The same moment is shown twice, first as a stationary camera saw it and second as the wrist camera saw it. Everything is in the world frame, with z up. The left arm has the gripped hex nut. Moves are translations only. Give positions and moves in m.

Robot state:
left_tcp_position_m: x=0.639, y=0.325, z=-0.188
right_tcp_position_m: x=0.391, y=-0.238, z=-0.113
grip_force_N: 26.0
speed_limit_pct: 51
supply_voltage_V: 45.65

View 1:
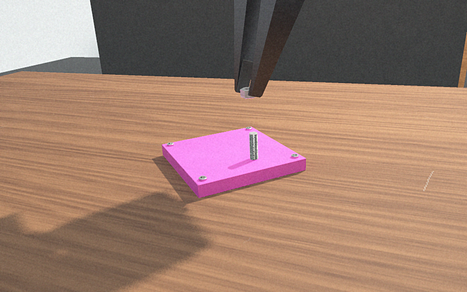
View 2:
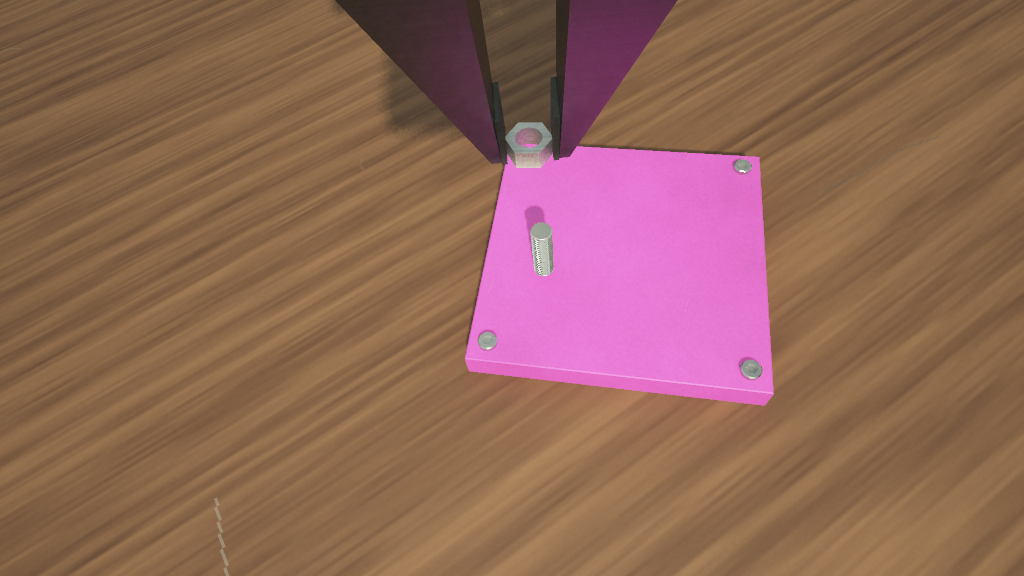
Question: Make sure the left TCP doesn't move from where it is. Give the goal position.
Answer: x=0.639, y=0.325, z=-0.188
